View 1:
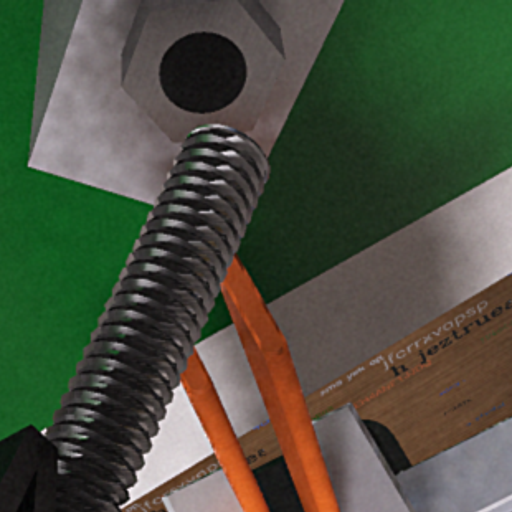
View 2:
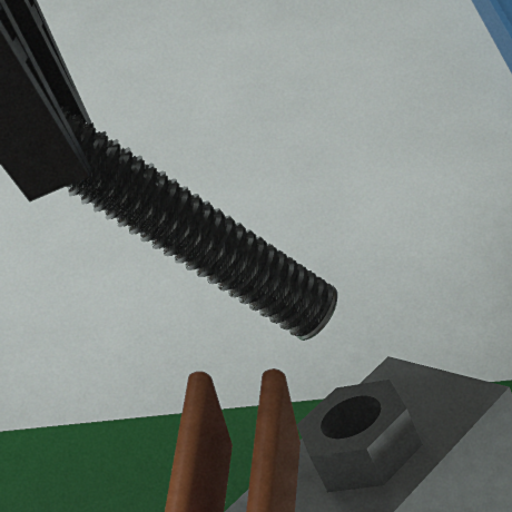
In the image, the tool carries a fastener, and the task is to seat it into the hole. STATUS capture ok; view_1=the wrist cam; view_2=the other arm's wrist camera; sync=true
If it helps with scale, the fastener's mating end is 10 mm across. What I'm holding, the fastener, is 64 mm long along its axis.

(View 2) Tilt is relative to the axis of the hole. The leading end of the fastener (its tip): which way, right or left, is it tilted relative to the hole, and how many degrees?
Right, 28.7°
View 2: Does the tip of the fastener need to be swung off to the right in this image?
No.
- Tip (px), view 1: (227, 155)
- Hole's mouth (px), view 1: (202, 73)
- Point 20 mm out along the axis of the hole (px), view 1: (210, 167)
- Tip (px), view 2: (318, 313)
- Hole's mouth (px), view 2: (350, 416)
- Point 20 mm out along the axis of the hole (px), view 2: (304, 318)
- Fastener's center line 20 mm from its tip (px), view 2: (212, 244)
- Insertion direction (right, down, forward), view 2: [0.31, 0.81, 0.50]
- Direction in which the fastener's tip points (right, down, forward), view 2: [0.70, 0.51, 0.50]
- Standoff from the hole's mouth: 19.7 mm
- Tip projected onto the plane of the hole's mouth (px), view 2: (363, 411)
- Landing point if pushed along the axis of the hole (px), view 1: (218, 63)
